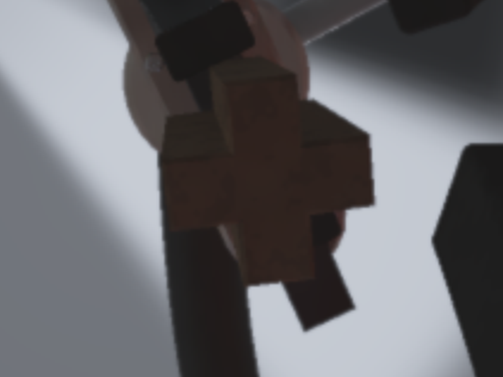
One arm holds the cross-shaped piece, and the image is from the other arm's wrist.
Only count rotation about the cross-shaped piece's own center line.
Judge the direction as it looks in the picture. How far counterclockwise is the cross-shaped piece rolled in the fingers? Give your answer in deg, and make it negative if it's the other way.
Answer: -19

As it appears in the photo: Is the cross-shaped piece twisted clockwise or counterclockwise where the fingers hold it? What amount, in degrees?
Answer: Clockwise, 19°

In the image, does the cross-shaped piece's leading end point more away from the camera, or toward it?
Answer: Toward

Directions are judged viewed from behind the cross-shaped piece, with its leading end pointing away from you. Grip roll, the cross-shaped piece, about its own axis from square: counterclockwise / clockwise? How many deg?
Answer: Counterclockwise, 19°

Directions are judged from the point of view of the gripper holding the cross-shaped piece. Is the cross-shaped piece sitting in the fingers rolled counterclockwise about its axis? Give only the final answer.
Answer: Yes
